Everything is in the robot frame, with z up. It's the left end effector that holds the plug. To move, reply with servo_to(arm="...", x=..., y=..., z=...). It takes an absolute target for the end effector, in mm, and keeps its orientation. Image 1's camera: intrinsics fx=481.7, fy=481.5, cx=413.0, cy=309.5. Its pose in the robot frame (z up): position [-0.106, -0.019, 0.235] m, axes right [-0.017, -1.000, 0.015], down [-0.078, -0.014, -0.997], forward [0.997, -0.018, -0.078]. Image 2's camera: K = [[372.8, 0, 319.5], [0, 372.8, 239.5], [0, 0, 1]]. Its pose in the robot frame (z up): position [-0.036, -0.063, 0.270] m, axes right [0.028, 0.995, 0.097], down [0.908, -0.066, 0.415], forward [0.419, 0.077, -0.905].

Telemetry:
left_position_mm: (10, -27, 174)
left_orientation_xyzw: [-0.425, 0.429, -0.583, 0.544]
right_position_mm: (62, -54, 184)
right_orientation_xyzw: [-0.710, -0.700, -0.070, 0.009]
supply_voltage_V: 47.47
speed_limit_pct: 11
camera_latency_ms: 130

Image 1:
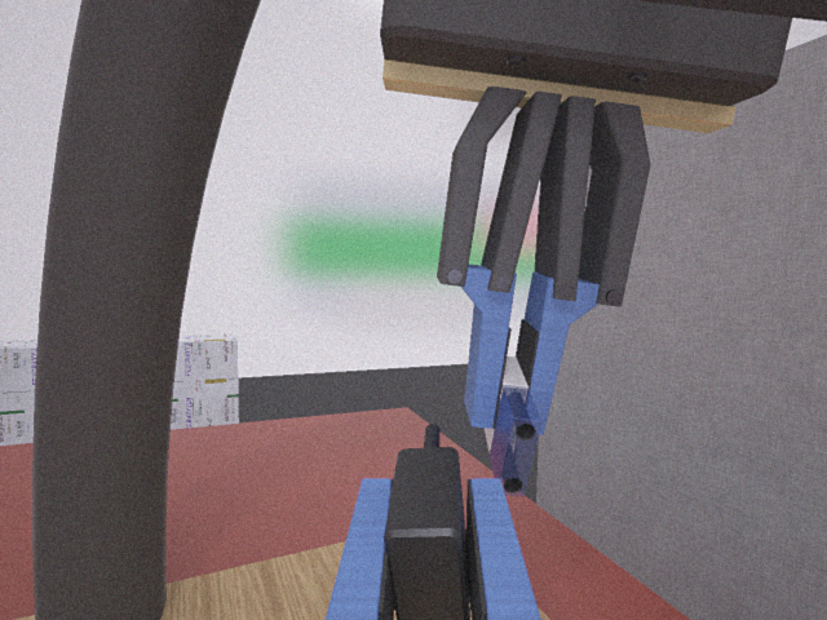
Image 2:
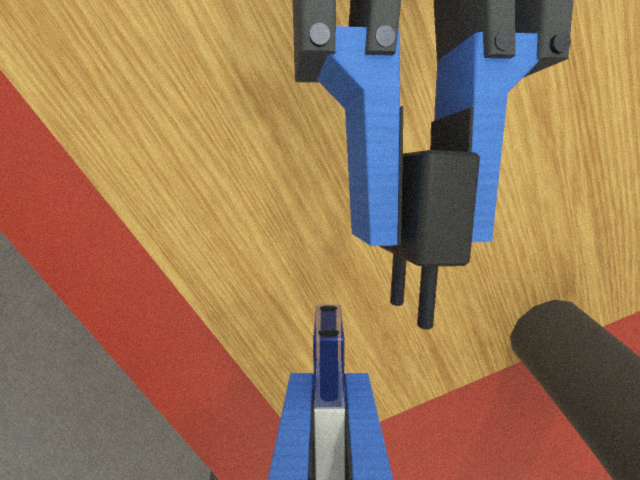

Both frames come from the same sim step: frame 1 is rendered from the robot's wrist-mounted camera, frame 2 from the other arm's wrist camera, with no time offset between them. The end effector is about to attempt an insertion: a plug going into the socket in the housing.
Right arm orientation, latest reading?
[-0.710, -0.700, -0.070, 0.009]
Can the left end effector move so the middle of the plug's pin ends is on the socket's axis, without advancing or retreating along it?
servo_to(arm="left", x=9, y=-52, z=174)
